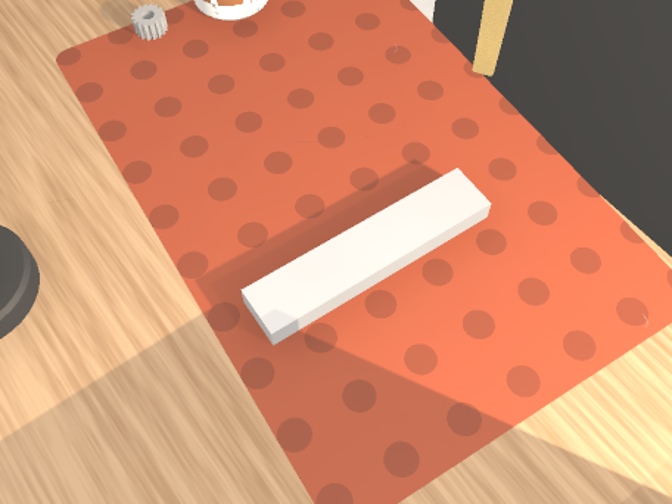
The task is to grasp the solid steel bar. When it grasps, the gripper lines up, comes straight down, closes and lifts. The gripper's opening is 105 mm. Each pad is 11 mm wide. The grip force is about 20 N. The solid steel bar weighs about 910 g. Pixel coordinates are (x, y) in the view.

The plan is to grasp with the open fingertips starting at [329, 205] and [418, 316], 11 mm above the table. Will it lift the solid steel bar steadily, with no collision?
Yes
